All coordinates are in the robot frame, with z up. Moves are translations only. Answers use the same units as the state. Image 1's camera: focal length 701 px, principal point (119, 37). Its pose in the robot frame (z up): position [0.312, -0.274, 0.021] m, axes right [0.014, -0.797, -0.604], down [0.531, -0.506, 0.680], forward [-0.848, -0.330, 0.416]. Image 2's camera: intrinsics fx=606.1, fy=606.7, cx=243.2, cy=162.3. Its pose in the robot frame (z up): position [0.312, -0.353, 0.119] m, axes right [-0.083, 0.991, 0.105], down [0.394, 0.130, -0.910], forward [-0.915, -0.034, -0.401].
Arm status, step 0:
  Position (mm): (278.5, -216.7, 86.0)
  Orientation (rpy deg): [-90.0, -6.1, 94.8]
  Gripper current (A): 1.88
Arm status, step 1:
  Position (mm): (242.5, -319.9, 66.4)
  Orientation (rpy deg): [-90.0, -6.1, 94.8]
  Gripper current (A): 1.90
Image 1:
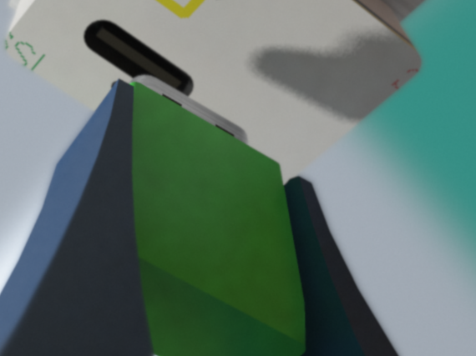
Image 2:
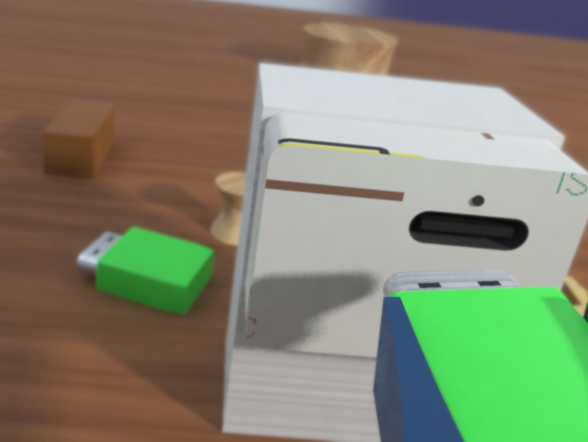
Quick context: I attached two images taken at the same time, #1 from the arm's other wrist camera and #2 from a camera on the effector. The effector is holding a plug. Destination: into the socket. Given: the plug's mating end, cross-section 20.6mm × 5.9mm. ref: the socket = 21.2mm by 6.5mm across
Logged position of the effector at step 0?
(278.5, -216.7, 86.0)
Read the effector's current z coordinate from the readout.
66.4 mm
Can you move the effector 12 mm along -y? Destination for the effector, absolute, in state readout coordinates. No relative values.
(242.5, -331.9, 66.4)
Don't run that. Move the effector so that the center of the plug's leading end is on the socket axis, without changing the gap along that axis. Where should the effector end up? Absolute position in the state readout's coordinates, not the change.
(241.9, -313.0, 69.7)
